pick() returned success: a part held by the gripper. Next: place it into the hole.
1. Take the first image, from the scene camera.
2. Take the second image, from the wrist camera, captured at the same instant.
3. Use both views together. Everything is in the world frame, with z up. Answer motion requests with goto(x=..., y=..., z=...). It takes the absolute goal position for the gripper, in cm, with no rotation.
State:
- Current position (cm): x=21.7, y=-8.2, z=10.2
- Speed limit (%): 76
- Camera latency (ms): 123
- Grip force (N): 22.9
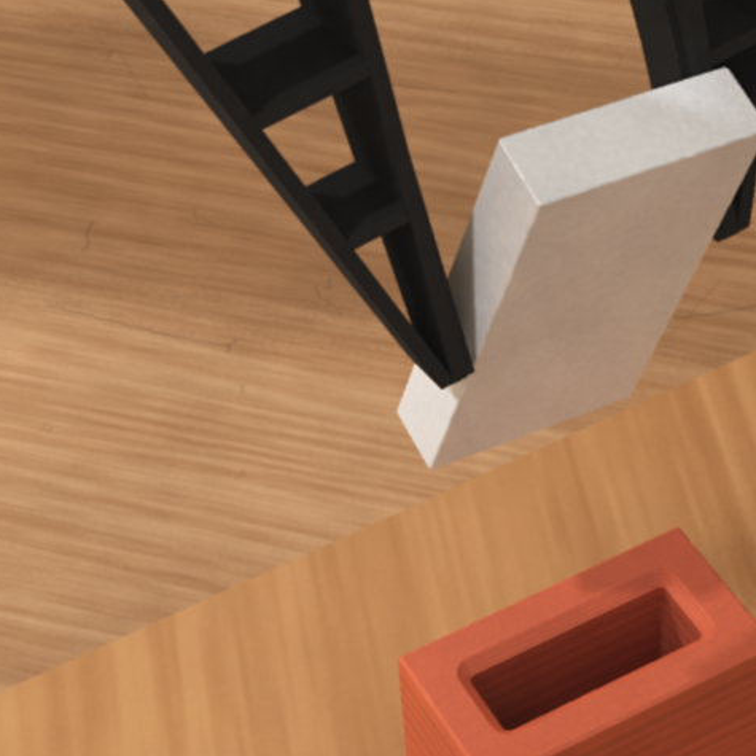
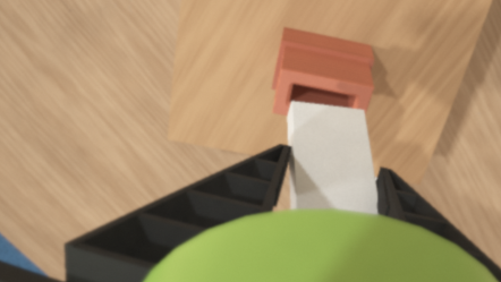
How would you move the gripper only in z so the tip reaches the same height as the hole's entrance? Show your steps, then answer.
Now at x=21.7, y=-8.2, z=10.2
Move by x=0.0, y=0.0, z=-3.2
x: 21.7 + 0.0 = 21.7
y: -8.2 + 0.0 = -8.2
z: 10.2 - 3.2 = 7.0
=> goto(x=21.7, y=-8.2, z=7.0)
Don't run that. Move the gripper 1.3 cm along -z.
goto(x=21.7, y=-8.2, z=8.9)
